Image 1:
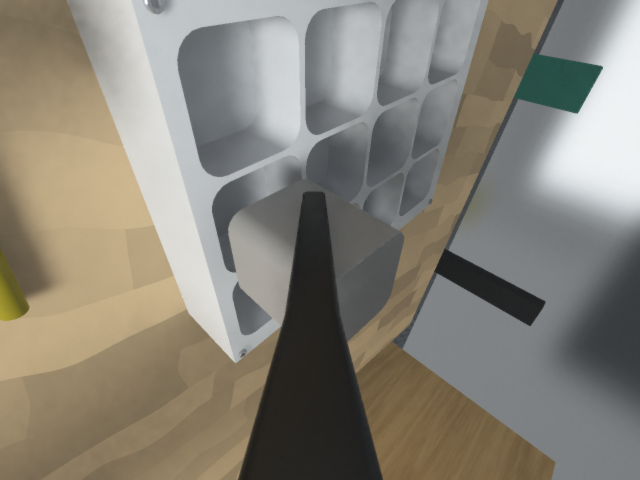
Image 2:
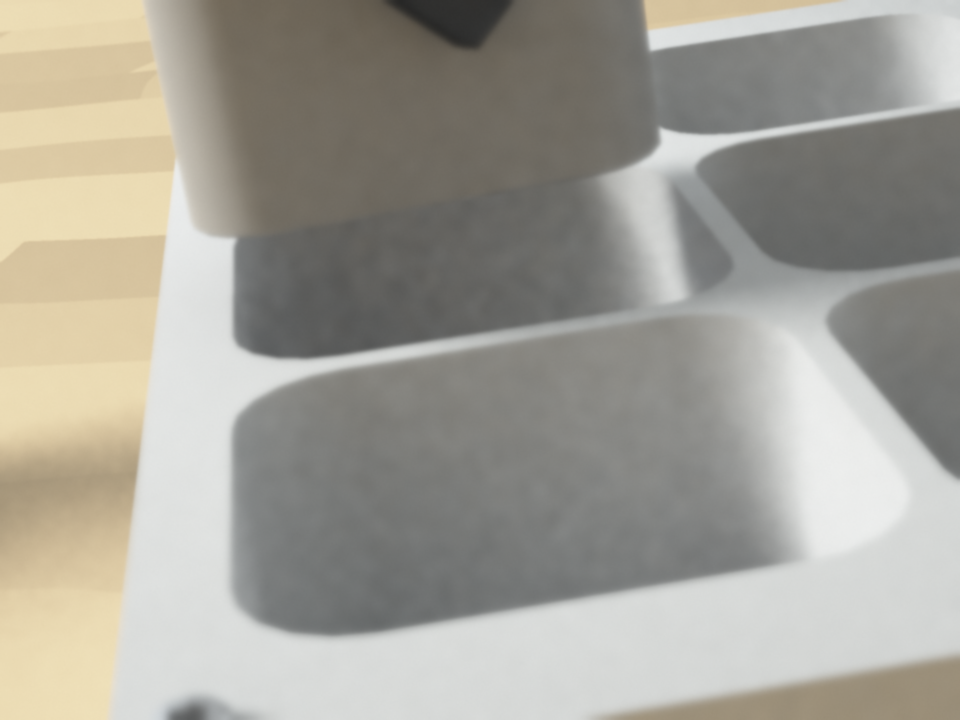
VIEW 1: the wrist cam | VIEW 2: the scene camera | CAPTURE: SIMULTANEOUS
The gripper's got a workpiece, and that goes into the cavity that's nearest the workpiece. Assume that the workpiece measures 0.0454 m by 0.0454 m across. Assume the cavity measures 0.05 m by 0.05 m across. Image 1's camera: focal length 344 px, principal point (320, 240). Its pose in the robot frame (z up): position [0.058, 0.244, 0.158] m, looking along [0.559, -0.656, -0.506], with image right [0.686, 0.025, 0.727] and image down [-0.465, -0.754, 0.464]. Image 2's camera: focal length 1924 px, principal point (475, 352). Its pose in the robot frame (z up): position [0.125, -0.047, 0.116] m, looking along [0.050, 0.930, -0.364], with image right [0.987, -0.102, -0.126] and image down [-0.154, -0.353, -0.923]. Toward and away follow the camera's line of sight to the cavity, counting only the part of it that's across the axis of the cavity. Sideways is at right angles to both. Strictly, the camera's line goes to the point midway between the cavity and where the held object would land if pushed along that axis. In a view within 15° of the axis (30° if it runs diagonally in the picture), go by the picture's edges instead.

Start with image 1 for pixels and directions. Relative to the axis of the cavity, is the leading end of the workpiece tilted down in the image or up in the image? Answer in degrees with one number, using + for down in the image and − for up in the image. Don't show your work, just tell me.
-1

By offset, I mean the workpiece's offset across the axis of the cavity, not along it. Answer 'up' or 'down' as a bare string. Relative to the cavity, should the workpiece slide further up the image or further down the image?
up

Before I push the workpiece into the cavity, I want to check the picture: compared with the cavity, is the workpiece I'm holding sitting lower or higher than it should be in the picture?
lower

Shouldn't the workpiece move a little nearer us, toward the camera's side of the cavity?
No

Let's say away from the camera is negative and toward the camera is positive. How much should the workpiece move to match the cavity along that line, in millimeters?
-1 mm

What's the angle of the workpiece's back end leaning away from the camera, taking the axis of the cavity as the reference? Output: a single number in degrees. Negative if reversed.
-1
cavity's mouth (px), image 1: (264, 215)
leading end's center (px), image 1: (276, 235)
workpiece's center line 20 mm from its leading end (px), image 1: (306, 258)
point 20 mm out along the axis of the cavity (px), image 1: (293, 235)
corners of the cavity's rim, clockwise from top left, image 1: (207, 192), (301, 149), (302, 232), (228, 280)
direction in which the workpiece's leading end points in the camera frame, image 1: [-0.71, -0.48, 0.52]
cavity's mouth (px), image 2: (467, 251)
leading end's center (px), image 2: (414, 143)
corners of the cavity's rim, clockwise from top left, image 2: (233, 219), (651, 154), (757, 289), (231, 373)
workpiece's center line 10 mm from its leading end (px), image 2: (398, 48)
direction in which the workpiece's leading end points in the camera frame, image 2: [0.15, 0.92, 0.37]
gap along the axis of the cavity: 1.3 cm
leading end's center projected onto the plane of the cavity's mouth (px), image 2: (431, 262)
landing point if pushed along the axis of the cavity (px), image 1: (257, 223)
